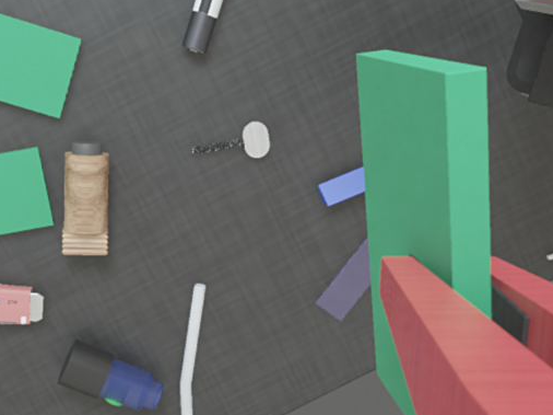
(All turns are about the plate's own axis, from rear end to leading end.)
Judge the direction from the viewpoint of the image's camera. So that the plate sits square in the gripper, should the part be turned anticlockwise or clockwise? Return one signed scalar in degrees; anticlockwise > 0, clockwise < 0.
-6.8
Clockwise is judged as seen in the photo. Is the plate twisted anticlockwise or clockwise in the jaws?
Anticlockwise
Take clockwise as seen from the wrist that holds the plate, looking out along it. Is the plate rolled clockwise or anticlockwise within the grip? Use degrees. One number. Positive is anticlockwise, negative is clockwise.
6.8
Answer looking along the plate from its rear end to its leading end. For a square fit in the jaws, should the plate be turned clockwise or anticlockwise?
Clockwise
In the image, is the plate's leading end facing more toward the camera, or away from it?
Away
